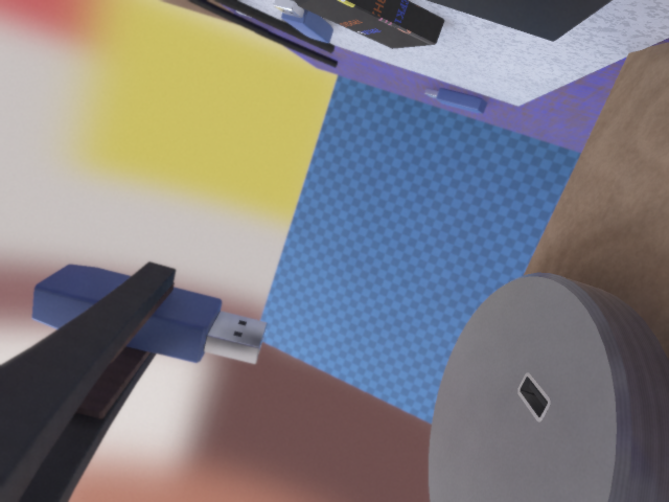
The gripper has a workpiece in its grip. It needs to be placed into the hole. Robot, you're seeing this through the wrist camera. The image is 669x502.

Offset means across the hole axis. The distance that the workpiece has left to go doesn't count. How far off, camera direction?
7.5 mm too close to the camera.
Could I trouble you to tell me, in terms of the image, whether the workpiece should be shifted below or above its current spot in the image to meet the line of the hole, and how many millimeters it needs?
Above, 6.2 mm
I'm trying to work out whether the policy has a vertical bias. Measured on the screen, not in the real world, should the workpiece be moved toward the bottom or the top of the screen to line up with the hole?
Top
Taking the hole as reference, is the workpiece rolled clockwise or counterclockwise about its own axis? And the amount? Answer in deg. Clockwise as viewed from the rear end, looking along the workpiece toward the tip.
3.1° clockwise
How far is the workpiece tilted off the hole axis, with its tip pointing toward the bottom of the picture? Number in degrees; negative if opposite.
-2.3
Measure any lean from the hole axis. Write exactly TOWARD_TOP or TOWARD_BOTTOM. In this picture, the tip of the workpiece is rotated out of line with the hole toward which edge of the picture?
TOWARD_TOP
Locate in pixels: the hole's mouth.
(533, 396)
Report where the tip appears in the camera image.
(262, 342)
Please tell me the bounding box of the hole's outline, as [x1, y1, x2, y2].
[519, 375, 548, 418]
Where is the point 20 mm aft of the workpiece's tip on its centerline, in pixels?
(177, 321)
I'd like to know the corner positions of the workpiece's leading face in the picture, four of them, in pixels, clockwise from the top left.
(267, 322), (263, 337), (255, 364), (260, 347)
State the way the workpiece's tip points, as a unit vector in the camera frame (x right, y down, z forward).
[0.96, 0.26, 0.09]
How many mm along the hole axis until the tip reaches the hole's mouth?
74.4 mm
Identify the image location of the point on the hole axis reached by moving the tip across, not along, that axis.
(269, 317)
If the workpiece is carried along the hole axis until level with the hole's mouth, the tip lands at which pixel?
(546, 425)
